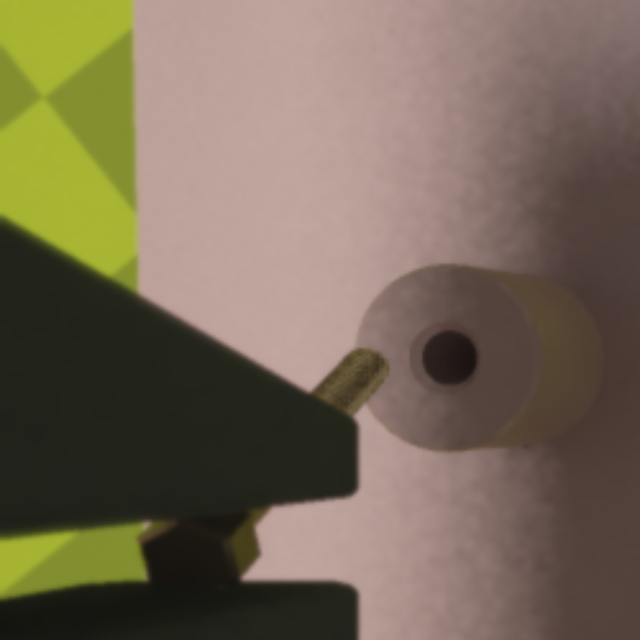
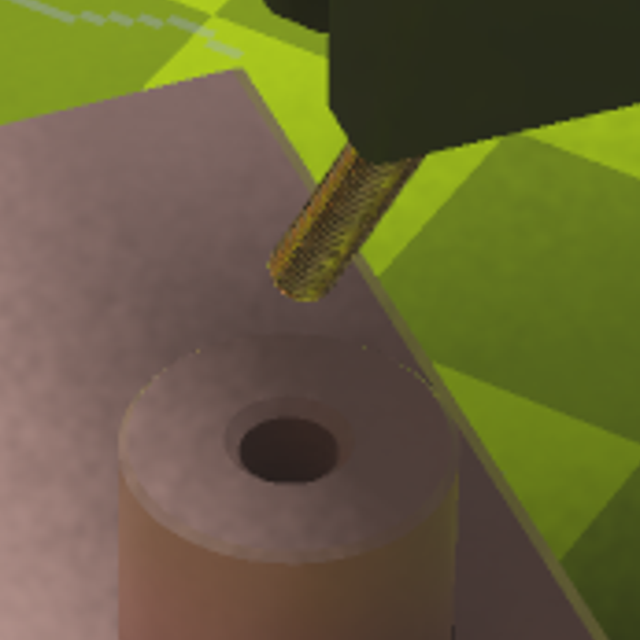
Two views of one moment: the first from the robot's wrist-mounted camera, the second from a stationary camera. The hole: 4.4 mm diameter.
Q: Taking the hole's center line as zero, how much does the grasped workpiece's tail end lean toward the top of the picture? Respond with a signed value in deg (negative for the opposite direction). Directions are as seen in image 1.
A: -24.9
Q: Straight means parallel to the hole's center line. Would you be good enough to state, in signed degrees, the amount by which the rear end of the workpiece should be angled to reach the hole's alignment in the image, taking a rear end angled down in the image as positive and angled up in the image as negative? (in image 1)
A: -24.9°
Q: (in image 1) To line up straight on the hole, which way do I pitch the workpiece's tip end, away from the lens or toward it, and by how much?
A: Toward the lens, 10.5°
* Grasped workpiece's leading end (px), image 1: [367, 365]
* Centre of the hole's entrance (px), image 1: [445, 357]
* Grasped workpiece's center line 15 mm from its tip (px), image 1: [274, 466]
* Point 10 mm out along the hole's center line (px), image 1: [368, 355]
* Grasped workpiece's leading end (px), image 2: [301, 271]
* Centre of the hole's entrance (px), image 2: [289, 439]
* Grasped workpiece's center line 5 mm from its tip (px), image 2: [338, 217]
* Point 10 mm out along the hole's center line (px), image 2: [292, 264]
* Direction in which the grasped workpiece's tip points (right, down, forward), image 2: [-0.33, 0.39, 0.86]
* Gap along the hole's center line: 10.2 mm
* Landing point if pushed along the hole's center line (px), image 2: [297, 450]
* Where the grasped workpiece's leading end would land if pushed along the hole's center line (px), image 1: [446, 367]
